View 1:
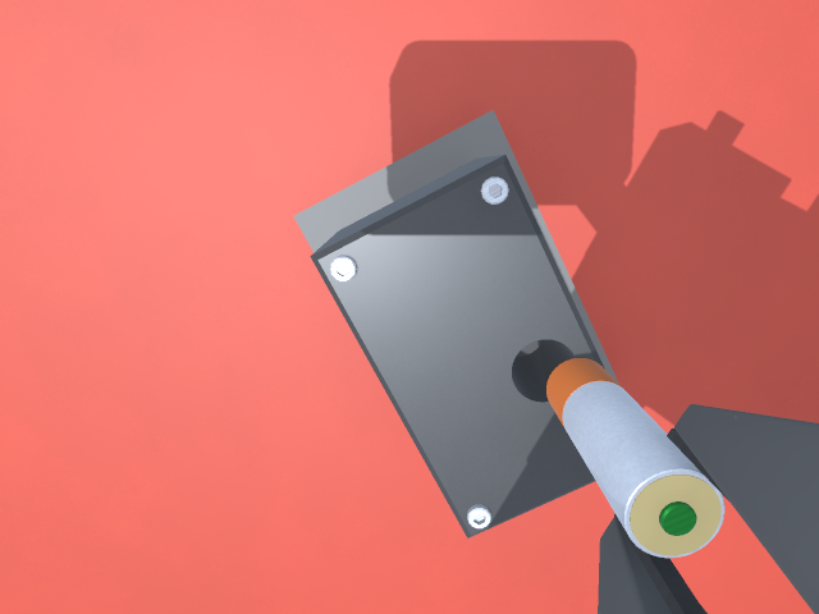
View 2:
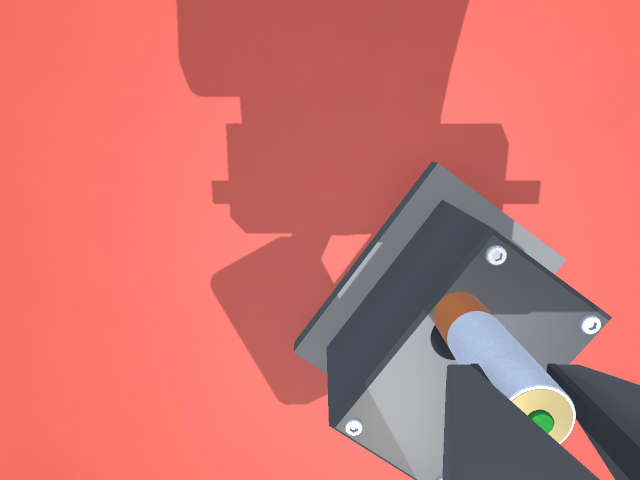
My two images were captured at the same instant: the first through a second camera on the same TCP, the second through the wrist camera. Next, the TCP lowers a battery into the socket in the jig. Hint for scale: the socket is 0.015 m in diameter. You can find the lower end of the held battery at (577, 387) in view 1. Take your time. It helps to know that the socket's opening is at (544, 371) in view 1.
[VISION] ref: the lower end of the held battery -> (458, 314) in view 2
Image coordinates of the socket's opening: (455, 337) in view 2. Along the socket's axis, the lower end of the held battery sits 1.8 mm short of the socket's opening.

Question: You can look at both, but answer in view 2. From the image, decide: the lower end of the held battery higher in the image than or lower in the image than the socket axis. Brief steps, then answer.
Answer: Tip at (458, 314), socket at (455, 337)
Gap along the axis ≈ 1.8 mm
Pushed straight in, it lands at (456, 312)
Its miss has a component of 24.9 px up in the image
Scale that way ≈ 3.16 px/mm
Offset = 24.9 / 3.16 = 7.9 mm
Answer: Higher
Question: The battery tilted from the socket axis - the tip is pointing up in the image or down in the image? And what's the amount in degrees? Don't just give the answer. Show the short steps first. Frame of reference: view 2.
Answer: Tip at (458, 314)
50 mm back along its center line: (537, 420)
If it were straight, that would be at (537, 420)
The difference has a component of 0.0 px up in the image
At about 4.85 px/mm, that's 0.0 / 4.85 = 0.0 mm
Its back end leans asin(0.0 / 50) = 0° that way
Answer: 0°
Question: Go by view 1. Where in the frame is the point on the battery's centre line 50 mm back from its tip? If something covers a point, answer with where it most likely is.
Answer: (675, 516)
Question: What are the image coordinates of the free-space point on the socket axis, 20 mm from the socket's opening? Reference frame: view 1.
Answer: (567, 406)
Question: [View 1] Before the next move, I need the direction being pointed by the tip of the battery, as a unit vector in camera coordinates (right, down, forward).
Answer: [0.00, -0.23, 0.97]
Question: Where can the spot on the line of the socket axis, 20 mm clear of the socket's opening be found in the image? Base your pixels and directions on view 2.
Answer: (478, 371)
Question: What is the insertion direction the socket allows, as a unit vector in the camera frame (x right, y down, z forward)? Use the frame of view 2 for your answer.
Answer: [0.00, -0.23, 0.97]
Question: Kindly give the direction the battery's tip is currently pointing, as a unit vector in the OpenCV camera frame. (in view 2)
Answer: [0.00, -0.23, 0.97]
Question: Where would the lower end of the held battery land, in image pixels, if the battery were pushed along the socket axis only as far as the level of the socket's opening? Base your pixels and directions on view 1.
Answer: (575, 384)
